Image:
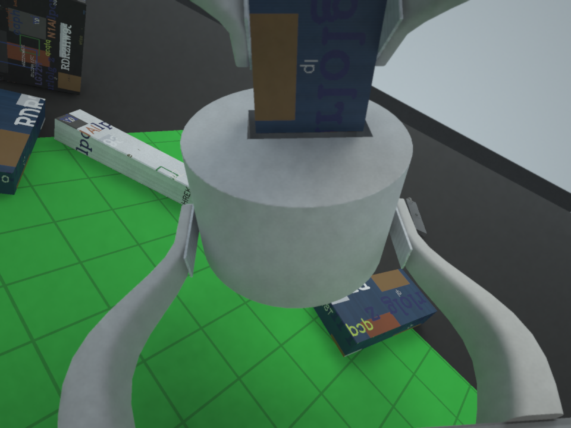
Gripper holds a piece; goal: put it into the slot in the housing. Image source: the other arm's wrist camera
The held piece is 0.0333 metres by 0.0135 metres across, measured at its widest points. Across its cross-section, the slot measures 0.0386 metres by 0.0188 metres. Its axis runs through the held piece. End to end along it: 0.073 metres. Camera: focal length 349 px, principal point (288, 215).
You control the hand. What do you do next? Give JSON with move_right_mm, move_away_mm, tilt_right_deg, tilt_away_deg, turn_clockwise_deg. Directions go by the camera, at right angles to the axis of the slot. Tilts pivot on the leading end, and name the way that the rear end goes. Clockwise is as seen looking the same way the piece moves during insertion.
{"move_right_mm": 0.0, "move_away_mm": 0.0, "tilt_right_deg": 0, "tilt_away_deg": 0, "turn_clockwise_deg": 0}
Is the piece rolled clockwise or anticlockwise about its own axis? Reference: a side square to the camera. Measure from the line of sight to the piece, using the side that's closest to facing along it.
Anticlockwise
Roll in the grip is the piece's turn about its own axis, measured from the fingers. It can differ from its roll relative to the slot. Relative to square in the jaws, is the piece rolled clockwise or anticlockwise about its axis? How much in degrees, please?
0.0 degrees
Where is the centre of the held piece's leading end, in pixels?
(307, 122)
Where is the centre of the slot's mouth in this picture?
(307, 122)
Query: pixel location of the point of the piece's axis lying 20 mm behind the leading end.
(311, 58)
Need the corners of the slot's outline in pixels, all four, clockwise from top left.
(248, 110), (360, 108), (373, 136), (246, 139)
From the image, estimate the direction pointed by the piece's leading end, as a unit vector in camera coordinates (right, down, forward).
[-0.02, 0.73, 0.69]
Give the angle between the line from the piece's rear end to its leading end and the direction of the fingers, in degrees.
44.6
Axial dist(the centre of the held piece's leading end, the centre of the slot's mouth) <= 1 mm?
Yes
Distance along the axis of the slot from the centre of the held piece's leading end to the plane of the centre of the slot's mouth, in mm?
0.1 mm
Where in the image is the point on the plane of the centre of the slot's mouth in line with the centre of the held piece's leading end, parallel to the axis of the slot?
(307, 122)
